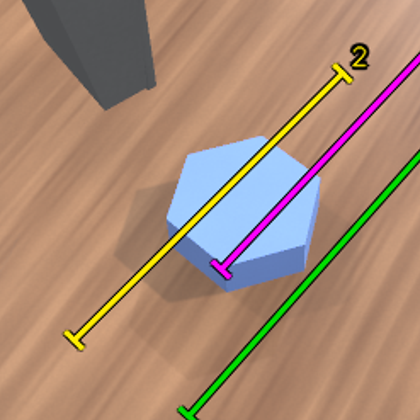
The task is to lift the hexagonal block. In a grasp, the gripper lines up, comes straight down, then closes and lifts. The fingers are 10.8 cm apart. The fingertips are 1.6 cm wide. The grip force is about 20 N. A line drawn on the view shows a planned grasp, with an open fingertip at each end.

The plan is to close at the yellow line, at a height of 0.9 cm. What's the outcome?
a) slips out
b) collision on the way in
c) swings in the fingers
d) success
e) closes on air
d
